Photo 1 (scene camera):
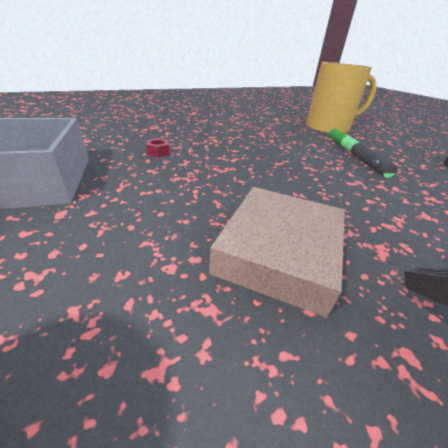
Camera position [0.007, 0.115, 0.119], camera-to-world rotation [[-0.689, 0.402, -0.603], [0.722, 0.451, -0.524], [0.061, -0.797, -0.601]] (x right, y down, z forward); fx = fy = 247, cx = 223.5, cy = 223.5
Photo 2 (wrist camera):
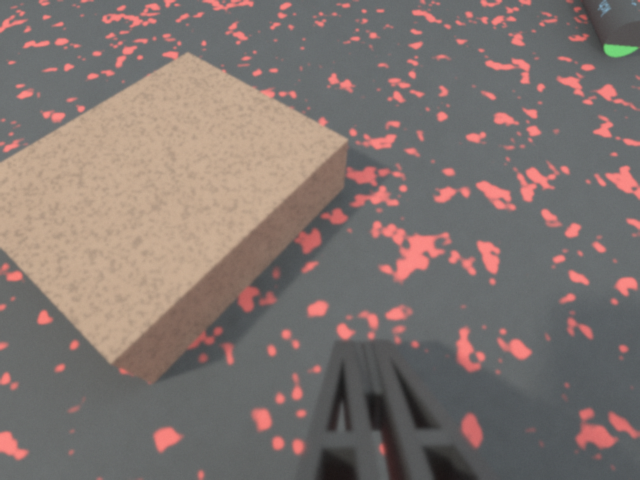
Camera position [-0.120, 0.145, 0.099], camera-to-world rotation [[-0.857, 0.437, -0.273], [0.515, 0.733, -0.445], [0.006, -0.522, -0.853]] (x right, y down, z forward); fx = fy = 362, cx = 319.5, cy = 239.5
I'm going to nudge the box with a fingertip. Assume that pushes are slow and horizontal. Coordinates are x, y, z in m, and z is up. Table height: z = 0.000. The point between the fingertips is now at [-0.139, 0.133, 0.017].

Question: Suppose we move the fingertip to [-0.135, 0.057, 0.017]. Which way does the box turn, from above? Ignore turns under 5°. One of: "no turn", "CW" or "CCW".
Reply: CCW

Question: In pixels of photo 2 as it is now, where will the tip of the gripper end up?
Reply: [215, 149]
